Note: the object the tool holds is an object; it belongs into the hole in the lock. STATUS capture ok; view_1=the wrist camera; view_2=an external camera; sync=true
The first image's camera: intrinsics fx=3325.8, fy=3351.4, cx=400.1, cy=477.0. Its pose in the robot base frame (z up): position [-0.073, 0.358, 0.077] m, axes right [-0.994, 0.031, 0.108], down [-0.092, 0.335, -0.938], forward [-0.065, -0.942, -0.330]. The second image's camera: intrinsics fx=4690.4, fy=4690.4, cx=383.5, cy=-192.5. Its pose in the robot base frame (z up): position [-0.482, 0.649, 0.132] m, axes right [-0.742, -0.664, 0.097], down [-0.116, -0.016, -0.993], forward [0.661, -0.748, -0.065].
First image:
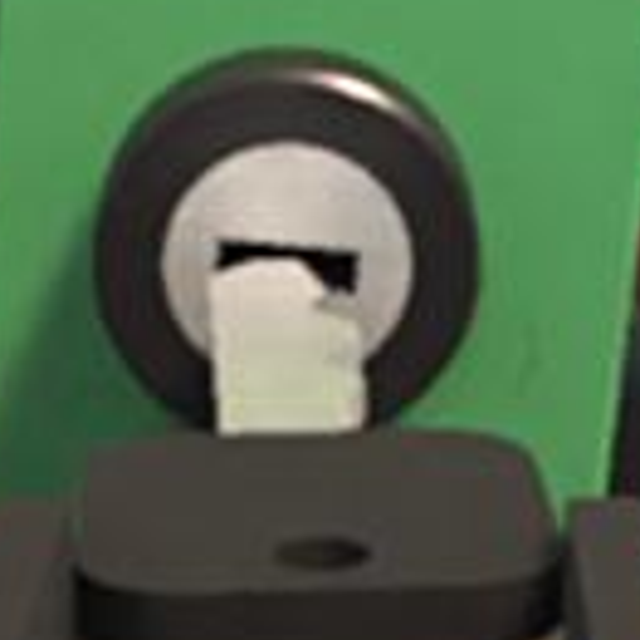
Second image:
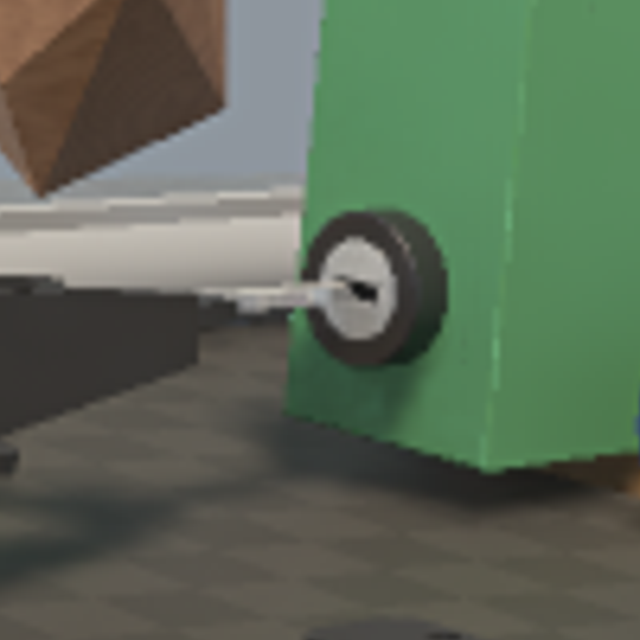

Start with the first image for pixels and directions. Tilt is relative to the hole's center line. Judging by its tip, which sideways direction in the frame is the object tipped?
Left

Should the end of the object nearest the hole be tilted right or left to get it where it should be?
right

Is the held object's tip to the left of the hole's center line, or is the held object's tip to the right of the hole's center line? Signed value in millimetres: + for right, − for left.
-1

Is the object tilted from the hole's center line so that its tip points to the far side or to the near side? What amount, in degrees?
1° to the far side

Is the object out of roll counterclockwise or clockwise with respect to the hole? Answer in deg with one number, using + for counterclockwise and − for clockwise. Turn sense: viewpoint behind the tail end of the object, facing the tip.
6
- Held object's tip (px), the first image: (275,278)
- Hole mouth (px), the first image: (287,266)
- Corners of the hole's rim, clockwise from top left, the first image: (218,236), (360,250), (356,295), (214,281)
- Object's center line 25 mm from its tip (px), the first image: (297,424)
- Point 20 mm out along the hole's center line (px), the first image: (287,382)
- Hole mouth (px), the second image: (357,289)
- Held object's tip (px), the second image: (346,292)
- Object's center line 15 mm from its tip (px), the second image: (272,298)
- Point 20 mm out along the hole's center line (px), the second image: (253,299)
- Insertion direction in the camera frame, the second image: [0.66, 0.02, 0.75]
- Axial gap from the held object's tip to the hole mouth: 2 mm
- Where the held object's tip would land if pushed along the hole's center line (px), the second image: (353,291)
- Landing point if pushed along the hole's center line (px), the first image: (276,270)

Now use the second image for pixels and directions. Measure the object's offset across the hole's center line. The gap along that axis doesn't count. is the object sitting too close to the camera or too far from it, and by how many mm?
too far from the camera, 1 mm

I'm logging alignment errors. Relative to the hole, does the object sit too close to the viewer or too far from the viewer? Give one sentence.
It sits too far from the viewer.
